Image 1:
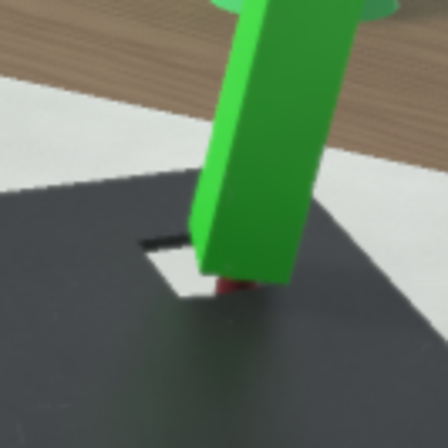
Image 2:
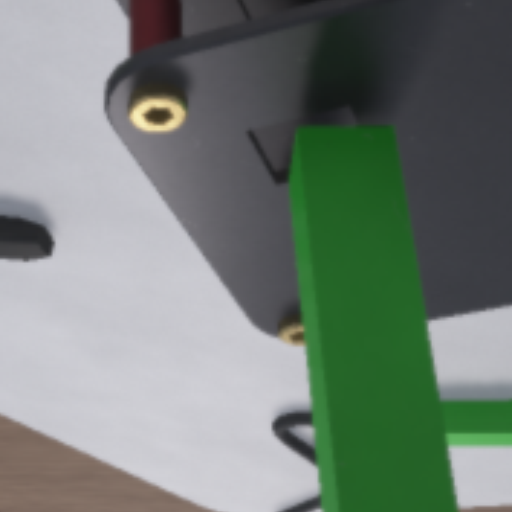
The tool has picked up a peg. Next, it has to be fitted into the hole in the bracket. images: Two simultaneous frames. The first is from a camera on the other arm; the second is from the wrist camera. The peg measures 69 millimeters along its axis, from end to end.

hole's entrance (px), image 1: [203, 262]
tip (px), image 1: [237, 255]
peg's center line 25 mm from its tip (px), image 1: [296, 26]
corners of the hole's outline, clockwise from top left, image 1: [136, 240], [224, 228], [272, 285], [181, 299]
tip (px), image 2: [339, 153]
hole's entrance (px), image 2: [311, 147]
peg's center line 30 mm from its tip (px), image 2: [380, 464]
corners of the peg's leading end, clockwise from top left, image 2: [296, 124], [393, 123], [380, 180], [288, 181]
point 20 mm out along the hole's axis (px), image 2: [332, 339]
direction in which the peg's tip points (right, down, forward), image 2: [-0.01, -0.80, 0.60]
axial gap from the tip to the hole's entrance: 2.5 mm
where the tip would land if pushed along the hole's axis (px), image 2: [336, 130]
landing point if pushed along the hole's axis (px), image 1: [232, 277]
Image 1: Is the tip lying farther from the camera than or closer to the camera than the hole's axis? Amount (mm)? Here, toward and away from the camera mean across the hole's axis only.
closer, 1.4 mm
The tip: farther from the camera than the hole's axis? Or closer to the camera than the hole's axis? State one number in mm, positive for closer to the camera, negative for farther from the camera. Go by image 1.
1.4
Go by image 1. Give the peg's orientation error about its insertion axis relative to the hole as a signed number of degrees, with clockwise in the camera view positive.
21°
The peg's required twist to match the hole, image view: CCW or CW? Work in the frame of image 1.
CCW
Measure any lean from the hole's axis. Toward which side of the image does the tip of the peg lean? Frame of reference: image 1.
Left
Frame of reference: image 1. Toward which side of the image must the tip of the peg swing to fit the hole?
Right
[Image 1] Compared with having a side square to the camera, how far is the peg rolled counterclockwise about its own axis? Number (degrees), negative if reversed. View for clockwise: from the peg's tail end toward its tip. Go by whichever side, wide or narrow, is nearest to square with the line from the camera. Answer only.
15
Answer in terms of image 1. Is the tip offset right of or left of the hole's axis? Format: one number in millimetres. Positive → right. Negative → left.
3.0
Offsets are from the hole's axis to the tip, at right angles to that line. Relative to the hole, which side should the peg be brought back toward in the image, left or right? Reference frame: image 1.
Left
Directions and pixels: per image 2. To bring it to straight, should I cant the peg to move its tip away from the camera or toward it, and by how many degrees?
Tip toward the camera, 2°
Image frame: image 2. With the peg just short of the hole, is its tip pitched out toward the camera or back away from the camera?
Back away from the camera
